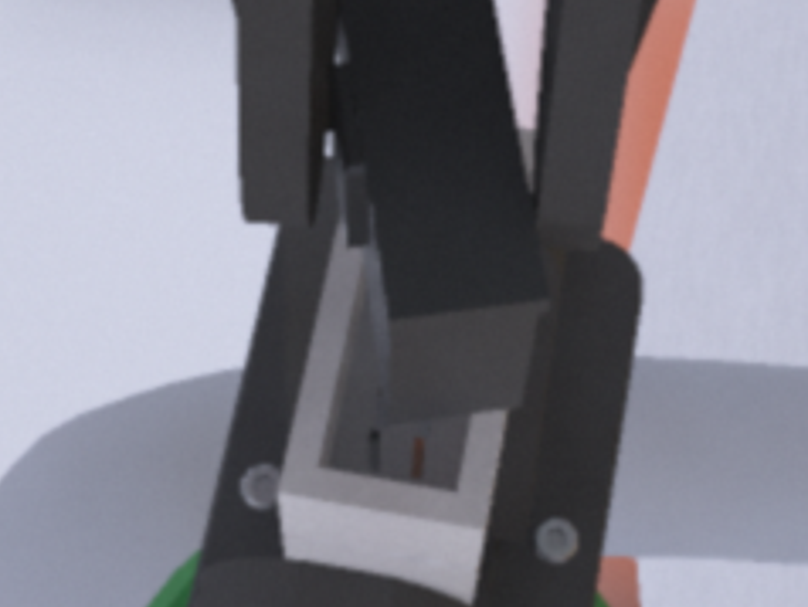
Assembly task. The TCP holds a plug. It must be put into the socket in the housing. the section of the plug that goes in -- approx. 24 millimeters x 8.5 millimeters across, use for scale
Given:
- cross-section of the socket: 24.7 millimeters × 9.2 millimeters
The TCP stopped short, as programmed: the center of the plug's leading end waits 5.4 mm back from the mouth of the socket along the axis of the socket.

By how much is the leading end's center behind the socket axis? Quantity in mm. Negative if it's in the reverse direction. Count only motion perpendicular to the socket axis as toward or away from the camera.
2.1

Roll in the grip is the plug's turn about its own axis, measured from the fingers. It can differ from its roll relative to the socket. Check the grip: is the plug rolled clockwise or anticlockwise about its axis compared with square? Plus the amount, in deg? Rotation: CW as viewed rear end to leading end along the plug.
Anticlockwise, 13°

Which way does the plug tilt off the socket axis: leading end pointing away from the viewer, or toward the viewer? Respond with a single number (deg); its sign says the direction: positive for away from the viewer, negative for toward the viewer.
0

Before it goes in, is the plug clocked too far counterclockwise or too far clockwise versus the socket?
counterclockwise

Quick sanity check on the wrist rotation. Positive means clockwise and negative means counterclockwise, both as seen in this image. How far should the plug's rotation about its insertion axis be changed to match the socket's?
19°
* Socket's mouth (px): (422,305)
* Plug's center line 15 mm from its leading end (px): (432,146)
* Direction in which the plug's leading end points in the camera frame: [-0.06, 0.43, 0.90]
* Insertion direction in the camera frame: [-0.06, 0.43, 0.90]
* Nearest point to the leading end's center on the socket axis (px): (424,275)
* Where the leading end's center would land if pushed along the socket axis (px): (424,276)
